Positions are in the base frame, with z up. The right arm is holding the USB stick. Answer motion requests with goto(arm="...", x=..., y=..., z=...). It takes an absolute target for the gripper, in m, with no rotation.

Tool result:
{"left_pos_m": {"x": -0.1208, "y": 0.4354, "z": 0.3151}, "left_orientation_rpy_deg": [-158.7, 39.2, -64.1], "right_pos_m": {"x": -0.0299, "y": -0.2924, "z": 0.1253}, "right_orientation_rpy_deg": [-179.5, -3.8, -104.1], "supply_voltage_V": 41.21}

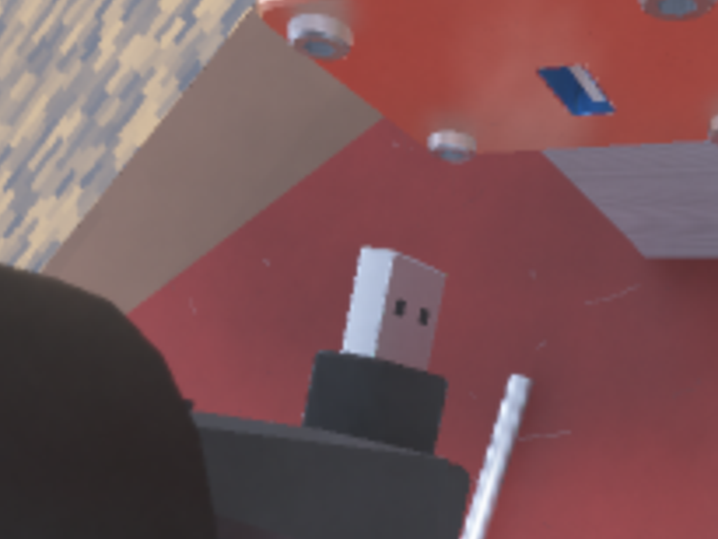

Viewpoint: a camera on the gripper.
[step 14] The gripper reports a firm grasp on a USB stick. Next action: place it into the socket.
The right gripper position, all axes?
{"x": -0.0299, "y": -0.2924, "z": 0.1253}
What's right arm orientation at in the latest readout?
[-179.5, -3.8, -104.1]
